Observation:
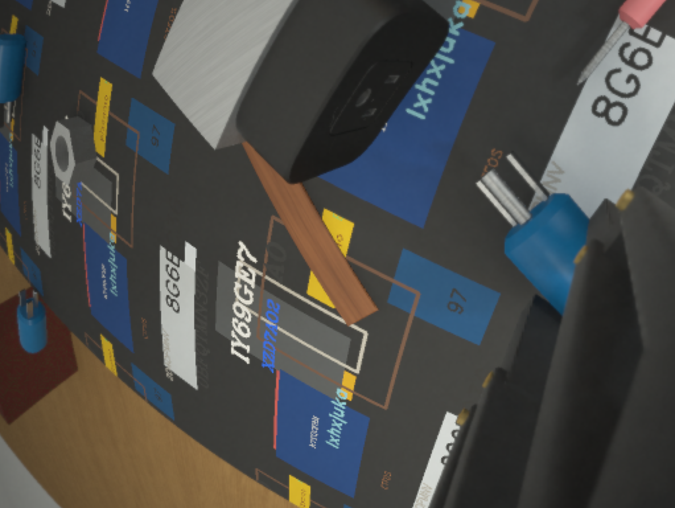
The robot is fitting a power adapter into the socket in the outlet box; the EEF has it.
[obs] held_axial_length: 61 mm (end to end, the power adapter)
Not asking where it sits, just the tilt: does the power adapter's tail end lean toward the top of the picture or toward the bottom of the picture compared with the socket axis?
down
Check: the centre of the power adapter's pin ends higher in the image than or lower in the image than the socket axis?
higher
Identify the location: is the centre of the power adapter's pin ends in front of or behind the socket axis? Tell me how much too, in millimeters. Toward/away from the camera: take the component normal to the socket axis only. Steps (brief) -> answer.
Leading end at (490, 169), socket at (372, 96)
Gap along the axis ≈ 40.7 mm
Pushed straight in, it lands at (393, 84)
Its miss has a component of 7.2 px away from the viewer
Scale that way ≈ 1.07 px/mm
Offset = 7.2 / 1.07 = 6.7 mm
=> 6.7 mm behind
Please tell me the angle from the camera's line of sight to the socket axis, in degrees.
70
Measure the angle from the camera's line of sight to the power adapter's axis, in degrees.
89
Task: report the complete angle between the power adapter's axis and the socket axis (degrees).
9
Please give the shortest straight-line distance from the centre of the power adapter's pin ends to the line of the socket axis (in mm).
9.5
